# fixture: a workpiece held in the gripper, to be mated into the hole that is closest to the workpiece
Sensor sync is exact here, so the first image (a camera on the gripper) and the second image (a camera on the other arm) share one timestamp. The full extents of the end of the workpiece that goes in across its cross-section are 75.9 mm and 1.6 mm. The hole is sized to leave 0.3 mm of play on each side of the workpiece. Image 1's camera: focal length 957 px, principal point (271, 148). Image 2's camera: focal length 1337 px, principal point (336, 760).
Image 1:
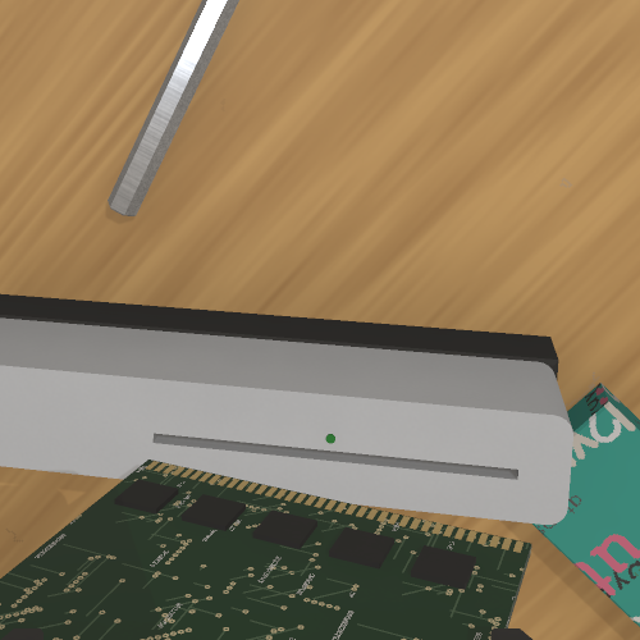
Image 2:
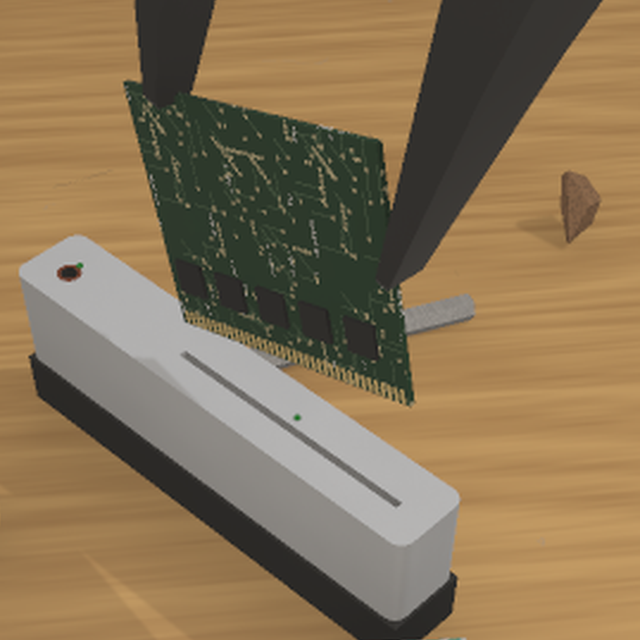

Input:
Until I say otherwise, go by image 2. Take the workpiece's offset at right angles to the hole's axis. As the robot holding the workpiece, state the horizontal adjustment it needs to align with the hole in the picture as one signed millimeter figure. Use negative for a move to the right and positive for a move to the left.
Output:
+1.7 mm
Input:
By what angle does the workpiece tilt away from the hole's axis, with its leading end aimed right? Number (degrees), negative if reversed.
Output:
+10
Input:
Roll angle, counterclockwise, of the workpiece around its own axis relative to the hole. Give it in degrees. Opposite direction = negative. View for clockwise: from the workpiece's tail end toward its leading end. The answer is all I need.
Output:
+1
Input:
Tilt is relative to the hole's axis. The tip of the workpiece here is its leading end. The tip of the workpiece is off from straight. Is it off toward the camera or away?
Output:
toward
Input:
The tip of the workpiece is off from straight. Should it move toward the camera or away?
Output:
away
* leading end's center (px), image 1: (324, 501)
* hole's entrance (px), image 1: (330, 455)
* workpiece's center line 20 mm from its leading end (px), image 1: (282, 555)
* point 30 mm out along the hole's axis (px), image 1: (312, 534)
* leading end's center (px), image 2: (292, 360)
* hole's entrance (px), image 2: (286, 426)
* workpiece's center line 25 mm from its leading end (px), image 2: (273, 262)
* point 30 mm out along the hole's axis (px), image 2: (285, 330)
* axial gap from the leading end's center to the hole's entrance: 20.8 mm
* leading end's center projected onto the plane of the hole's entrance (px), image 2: (293, 425)
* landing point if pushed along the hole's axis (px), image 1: (335, 450)
